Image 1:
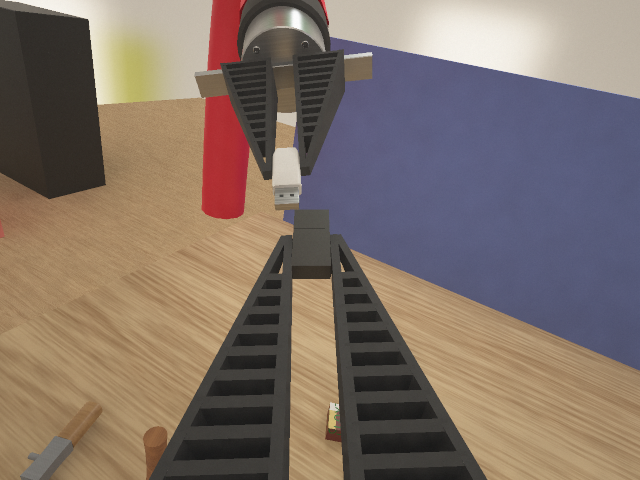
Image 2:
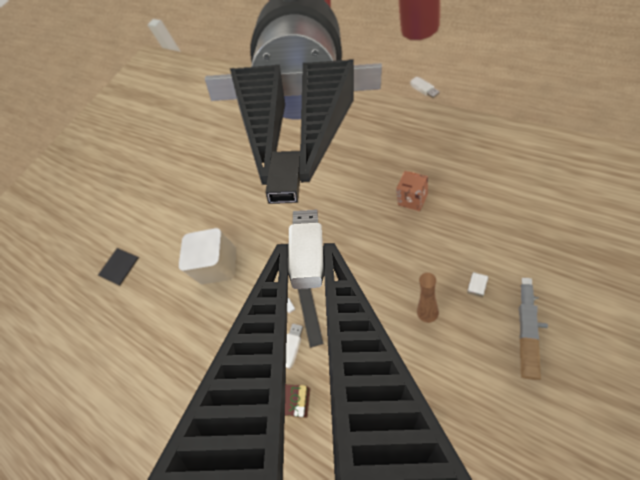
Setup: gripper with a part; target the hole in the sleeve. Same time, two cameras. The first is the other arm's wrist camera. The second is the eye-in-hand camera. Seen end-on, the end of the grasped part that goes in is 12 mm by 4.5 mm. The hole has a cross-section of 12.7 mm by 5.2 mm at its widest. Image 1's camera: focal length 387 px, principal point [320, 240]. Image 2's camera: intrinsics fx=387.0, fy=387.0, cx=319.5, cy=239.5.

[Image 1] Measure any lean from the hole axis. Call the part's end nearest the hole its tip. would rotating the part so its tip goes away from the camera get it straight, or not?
no

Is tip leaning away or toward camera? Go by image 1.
away

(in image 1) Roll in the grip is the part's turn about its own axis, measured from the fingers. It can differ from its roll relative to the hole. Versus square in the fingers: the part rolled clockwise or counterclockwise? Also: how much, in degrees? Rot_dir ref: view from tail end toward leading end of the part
counterclockwise, 4°

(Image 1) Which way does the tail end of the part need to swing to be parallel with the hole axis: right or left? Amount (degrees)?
right, 4°

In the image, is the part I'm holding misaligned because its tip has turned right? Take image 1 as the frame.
Yes

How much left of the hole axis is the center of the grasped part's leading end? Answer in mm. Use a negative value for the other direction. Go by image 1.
+11.9

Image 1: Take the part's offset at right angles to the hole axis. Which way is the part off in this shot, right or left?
It's off to the left.

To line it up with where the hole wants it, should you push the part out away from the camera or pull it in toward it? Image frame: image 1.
Pull in

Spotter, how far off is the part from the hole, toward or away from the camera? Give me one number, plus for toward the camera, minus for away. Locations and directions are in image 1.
-3.2 mm

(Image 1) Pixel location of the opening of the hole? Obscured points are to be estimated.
[311, 216]

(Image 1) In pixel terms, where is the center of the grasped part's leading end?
[287, 206]

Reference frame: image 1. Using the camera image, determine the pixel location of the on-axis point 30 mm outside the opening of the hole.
[312, 179]

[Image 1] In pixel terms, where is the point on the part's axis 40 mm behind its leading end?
[286, 157]

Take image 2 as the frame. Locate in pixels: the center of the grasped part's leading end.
[305, 213]

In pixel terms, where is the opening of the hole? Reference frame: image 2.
[281, 197]

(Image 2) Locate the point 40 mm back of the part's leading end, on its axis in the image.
[306, 274]

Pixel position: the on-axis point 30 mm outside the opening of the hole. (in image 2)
[276, 241]

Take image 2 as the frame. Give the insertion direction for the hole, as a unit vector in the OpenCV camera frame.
[0.02, -0.73, 0.68]

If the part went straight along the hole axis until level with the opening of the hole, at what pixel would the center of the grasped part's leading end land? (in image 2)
[306, 200]

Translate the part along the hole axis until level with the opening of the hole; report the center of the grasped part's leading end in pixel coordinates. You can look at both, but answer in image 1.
[286, 220]
